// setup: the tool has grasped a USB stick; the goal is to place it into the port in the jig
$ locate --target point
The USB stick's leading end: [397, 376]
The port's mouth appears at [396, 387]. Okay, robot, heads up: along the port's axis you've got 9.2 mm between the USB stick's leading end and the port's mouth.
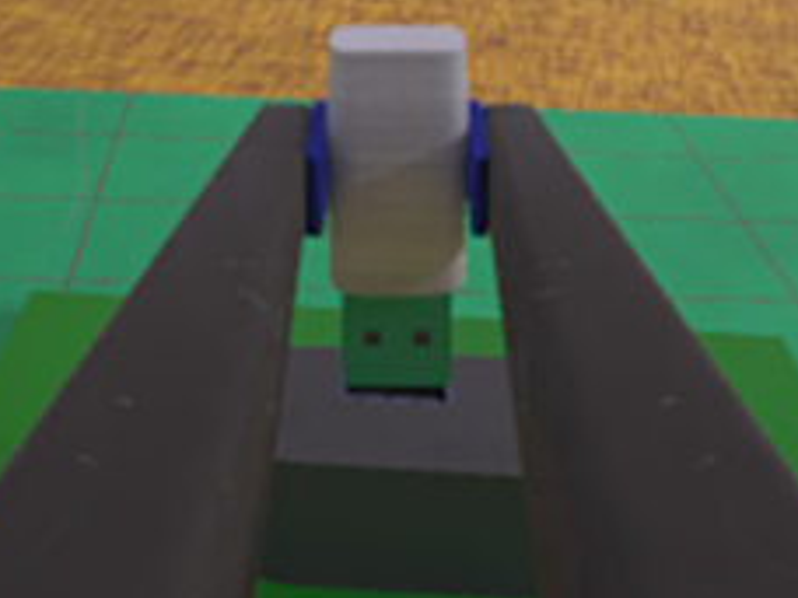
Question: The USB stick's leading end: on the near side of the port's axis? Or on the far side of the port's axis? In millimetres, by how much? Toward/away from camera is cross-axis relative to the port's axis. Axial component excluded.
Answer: 13 mm to the near side
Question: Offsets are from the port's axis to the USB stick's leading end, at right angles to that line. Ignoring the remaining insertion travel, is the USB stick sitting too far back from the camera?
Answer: No.
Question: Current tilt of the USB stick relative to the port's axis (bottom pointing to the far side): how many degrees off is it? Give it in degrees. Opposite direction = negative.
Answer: -1
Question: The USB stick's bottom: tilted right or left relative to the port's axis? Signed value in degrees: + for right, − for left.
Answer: 4
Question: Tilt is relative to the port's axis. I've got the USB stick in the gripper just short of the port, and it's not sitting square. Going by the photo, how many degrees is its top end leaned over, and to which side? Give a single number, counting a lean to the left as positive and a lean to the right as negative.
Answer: 4°
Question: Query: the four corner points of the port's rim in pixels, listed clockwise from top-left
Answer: [346, 373], [446, 379], [447, 402], [344, 395]
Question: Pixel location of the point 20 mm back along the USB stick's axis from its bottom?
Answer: [397, 205]
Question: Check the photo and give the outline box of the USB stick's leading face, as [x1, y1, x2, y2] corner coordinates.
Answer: [342, 365, 452, 387]
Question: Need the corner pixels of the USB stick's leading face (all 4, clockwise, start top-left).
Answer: [343, 365], [450, 365], [452, 387], [342, 387]
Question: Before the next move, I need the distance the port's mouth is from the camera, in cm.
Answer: 18.0 cm
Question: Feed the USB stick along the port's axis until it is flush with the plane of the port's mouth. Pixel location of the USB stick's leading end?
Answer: [391, 451]
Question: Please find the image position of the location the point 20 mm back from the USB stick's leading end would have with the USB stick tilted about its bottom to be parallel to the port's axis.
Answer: [409, 207]
